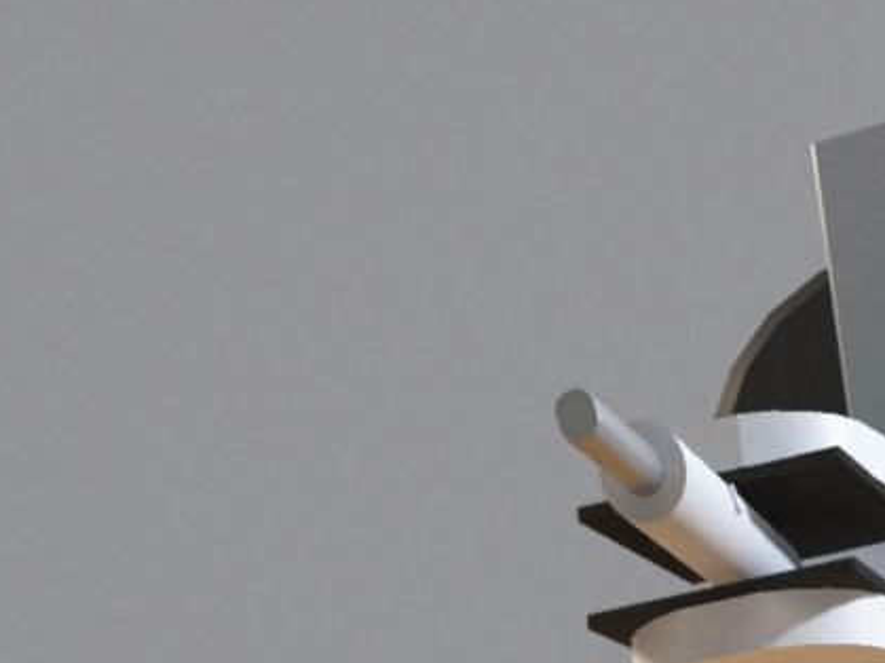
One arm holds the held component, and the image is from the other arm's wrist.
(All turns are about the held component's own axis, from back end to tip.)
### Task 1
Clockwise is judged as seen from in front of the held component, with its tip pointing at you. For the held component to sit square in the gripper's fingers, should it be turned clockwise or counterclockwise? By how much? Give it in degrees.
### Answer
clockwise, 13 deg

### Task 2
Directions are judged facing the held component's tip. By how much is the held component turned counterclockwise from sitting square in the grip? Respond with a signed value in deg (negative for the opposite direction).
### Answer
13

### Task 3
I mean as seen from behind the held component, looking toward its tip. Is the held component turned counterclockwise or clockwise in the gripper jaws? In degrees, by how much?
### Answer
clockwise, 13 deg

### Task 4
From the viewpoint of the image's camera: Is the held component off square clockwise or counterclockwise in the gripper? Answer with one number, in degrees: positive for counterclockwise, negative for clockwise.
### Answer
13
